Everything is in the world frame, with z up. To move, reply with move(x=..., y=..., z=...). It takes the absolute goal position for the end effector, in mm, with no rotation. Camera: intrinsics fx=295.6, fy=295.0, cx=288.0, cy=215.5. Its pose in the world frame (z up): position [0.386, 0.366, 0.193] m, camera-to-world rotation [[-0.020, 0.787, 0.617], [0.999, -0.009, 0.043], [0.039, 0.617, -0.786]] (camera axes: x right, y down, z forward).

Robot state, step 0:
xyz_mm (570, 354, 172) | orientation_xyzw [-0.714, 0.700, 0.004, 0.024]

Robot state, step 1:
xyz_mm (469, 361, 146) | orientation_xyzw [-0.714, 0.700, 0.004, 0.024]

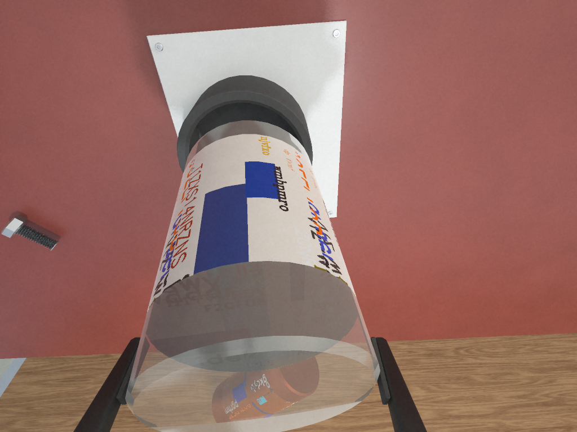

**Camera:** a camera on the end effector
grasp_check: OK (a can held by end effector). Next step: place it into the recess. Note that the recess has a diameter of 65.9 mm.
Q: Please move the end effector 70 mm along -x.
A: move(x=399, y=361, z=146)
